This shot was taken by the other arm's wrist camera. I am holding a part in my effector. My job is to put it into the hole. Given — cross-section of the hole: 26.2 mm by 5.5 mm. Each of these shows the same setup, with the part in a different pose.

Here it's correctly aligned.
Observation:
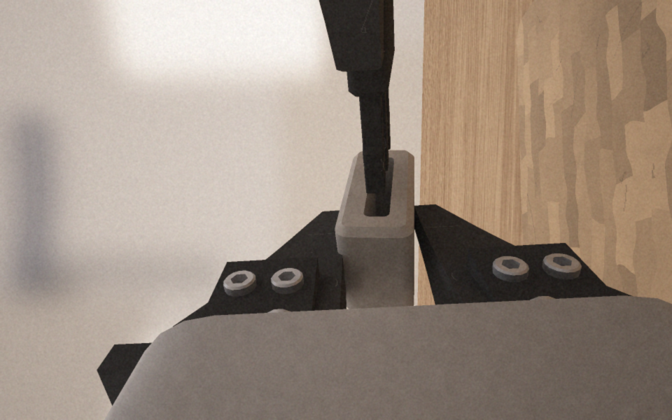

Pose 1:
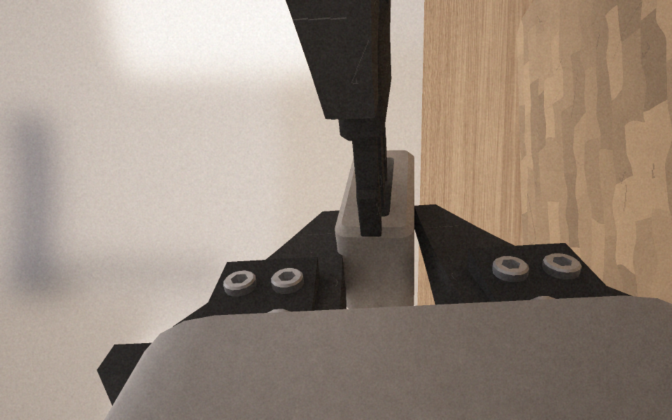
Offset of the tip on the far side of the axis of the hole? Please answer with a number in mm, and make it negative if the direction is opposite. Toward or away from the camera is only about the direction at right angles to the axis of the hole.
-10

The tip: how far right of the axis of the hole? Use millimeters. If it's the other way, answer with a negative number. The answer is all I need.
-1

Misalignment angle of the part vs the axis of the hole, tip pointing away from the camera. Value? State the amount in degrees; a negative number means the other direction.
+1

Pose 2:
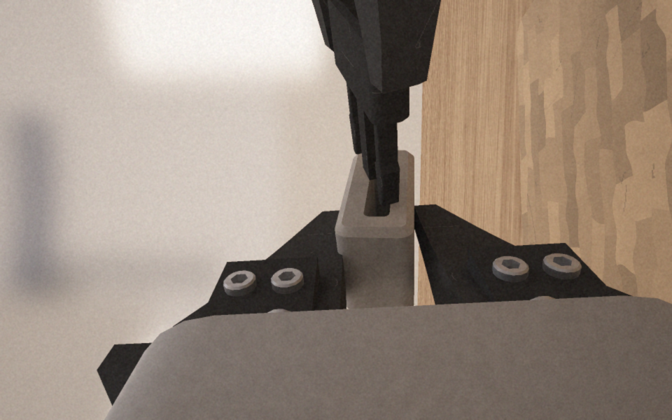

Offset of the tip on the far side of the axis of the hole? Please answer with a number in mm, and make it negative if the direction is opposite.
+1

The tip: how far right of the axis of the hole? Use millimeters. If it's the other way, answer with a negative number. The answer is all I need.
-1

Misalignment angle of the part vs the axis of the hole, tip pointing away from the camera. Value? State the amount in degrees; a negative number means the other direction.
+10

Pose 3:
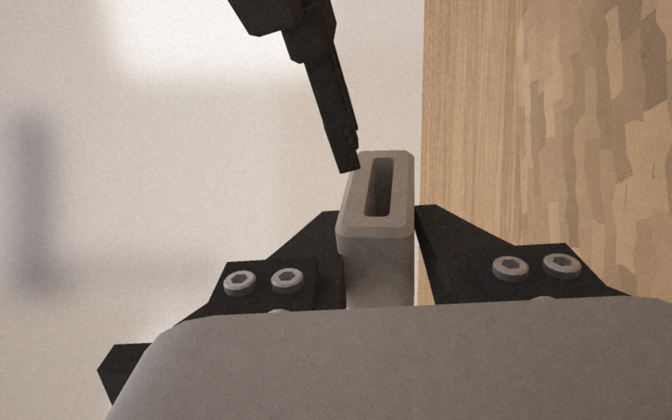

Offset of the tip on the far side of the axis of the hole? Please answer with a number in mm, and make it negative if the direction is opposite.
-5

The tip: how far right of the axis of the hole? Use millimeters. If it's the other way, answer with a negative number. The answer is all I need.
-6

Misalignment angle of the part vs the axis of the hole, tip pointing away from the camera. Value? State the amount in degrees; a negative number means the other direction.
-3

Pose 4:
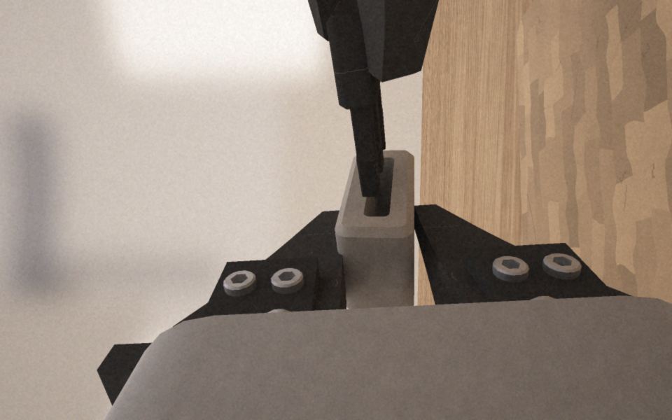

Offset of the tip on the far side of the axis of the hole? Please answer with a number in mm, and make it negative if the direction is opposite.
+3

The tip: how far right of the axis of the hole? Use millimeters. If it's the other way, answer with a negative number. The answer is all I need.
-1

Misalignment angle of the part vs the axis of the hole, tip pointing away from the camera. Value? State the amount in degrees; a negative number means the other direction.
+3

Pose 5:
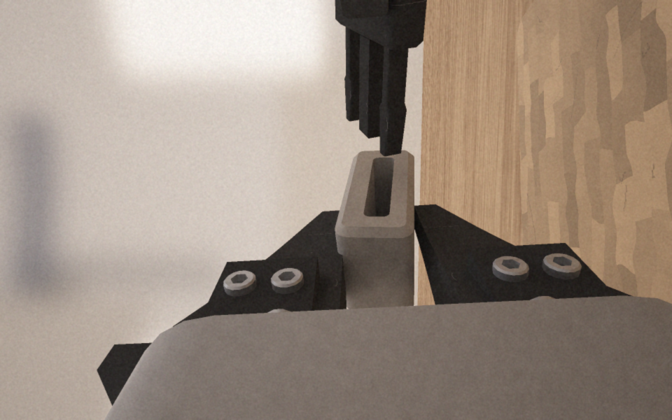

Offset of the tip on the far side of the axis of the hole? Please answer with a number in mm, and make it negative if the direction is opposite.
+3

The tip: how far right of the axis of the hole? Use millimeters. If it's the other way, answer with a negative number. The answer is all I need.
-1

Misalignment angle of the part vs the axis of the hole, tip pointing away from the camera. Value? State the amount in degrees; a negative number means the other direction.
0

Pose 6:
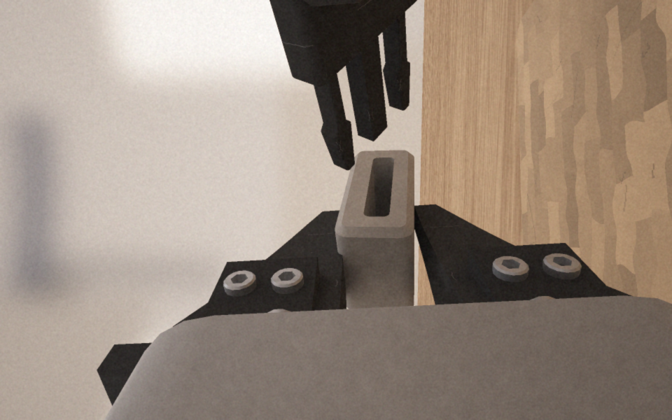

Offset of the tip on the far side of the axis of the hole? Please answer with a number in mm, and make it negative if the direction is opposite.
-3

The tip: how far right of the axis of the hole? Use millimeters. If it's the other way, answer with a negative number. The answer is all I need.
-1

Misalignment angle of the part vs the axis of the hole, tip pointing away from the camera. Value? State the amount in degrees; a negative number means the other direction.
+18

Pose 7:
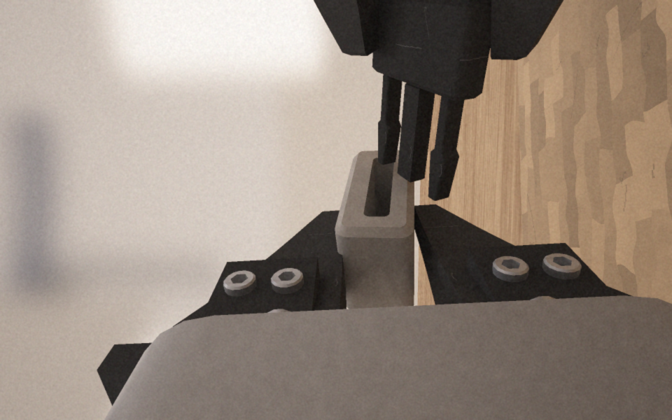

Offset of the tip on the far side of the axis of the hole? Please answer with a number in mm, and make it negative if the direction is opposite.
0

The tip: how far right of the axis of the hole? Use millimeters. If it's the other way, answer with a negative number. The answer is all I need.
+7

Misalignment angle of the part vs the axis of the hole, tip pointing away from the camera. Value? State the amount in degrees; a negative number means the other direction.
-4
